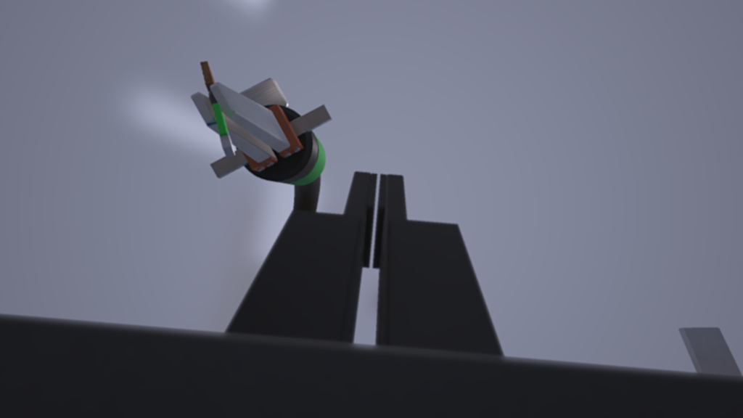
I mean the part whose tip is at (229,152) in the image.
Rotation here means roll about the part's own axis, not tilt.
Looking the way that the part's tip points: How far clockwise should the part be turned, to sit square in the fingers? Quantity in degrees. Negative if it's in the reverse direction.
+19
